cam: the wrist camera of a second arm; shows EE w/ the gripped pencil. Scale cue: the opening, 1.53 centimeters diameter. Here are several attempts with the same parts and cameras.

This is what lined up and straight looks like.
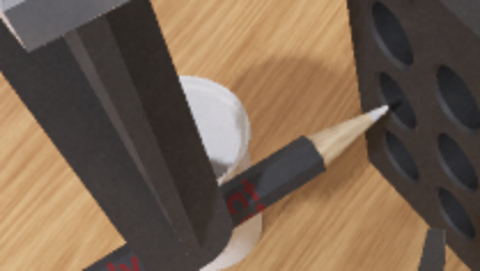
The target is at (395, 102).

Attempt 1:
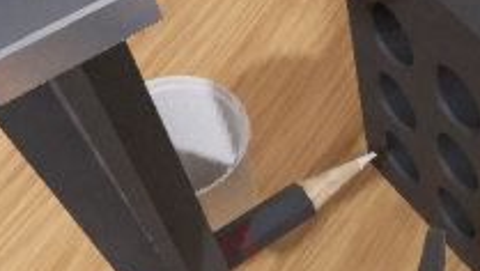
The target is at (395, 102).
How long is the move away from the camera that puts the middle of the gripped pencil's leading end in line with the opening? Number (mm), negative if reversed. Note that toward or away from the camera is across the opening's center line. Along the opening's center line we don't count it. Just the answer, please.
-14.3

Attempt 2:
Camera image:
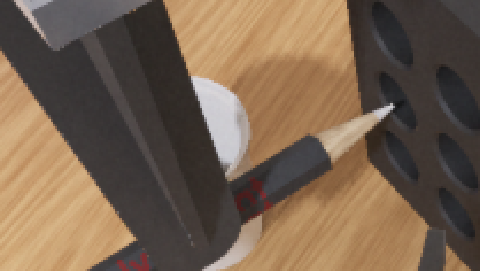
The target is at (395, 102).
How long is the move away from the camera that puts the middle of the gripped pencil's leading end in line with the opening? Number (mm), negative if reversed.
-1.7
